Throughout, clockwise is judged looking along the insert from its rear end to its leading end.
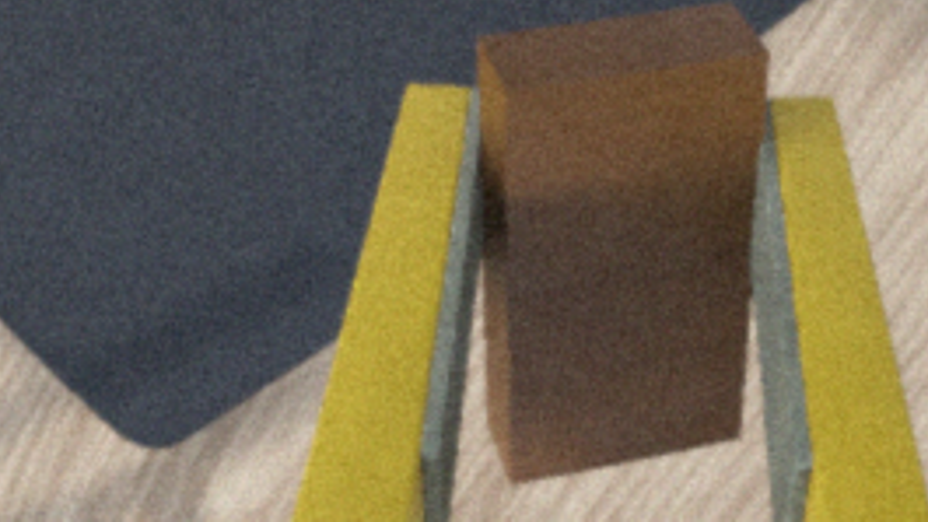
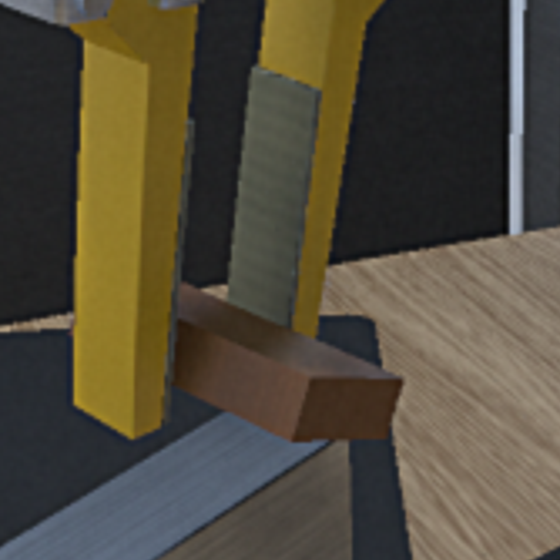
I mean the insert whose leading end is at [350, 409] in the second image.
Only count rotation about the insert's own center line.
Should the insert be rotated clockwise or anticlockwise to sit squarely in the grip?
Clockwise
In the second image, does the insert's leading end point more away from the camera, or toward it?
Toward
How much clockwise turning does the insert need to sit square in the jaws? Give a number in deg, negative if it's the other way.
18
